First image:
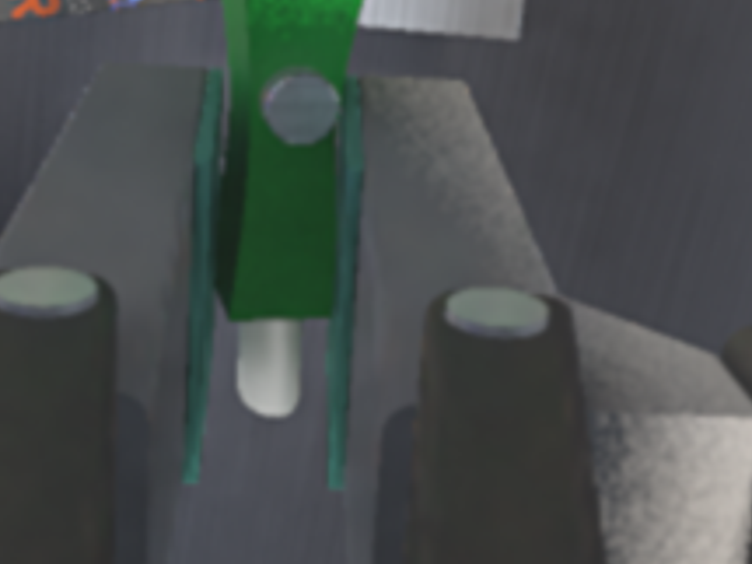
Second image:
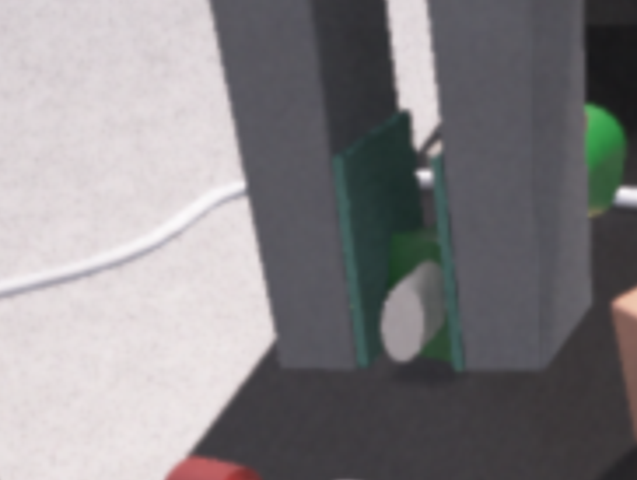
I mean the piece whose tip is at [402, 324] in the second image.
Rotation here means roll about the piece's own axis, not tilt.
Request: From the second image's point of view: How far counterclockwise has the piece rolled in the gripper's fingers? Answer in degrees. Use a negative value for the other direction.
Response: -11
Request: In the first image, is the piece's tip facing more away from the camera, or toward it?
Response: away
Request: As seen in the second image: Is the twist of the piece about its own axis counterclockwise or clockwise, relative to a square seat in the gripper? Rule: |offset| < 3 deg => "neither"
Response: clockwise
